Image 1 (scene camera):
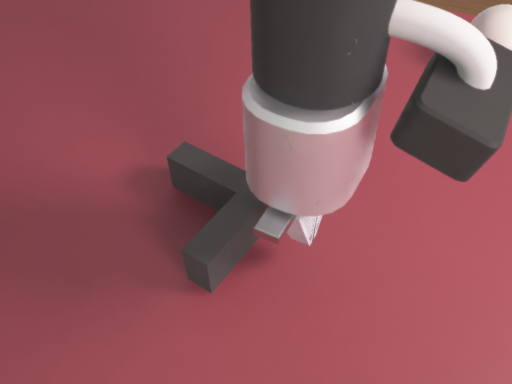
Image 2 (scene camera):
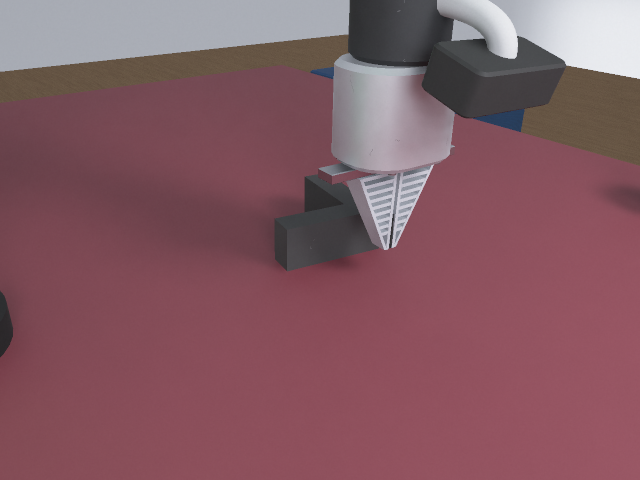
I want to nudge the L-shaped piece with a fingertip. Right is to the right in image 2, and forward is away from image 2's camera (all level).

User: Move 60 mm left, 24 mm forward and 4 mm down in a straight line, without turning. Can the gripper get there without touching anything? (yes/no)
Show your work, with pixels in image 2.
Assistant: Path of the gripper's tip: (383, 244) to (290, 231)
Height above the table: 22 mm to 18 mm
After 31 mm, a finger hits the L-shaped piece at (344, 217).
Answer: no
